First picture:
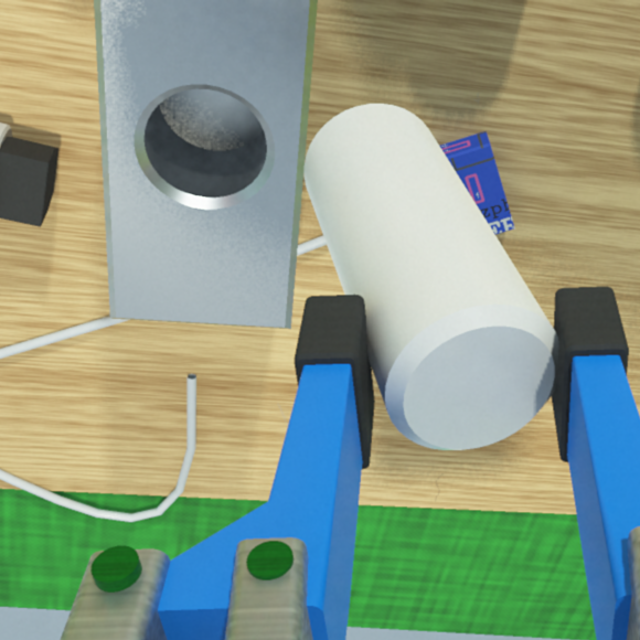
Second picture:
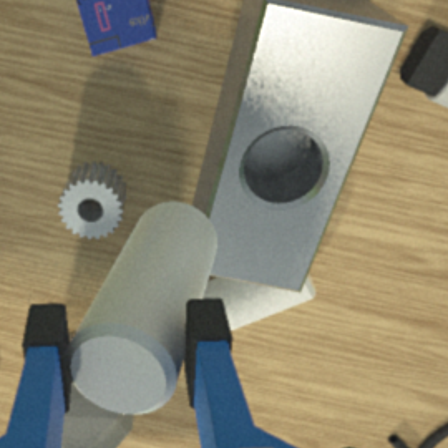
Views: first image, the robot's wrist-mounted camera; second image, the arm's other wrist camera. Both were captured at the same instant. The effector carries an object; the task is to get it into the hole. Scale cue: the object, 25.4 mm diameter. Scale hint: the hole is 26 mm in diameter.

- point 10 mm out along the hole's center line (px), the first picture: (201, 170)
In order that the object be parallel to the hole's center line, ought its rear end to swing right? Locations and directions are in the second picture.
yes
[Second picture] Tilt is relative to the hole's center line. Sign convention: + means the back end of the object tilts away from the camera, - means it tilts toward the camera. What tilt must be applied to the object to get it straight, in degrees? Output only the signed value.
+3.0
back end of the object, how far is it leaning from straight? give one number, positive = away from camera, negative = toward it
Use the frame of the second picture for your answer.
-3.0°
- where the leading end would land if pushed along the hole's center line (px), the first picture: (362, 95)
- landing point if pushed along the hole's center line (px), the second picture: (178, 195)
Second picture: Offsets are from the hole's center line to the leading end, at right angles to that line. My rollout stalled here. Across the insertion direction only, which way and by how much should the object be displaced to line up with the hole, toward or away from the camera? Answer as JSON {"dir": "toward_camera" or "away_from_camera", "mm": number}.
{"dir": "toward_camera", "mm": 3}
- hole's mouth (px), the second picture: (283, 169)
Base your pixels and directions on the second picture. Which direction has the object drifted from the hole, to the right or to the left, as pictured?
It has drifted to the left.
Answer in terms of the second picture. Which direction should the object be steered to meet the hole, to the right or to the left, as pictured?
It should be steered to the right.
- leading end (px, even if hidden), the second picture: (176, 238)
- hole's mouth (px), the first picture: (205, 149)
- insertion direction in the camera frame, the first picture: [-0.13, -0.59, 0.80]
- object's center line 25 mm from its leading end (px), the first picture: (402, 230)
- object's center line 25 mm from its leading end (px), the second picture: (159, 279)
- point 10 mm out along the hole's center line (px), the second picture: (287, 181)
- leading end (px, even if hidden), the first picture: (369, 162)
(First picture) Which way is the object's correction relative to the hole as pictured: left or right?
Left
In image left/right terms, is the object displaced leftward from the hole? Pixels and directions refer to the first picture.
No
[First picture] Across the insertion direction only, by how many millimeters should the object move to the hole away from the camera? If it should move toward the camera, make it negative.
+16 mm
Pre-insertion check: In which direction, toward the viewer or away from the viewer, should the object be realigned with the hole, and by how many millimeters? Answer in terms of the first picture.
Away from the viewer, 16 mm
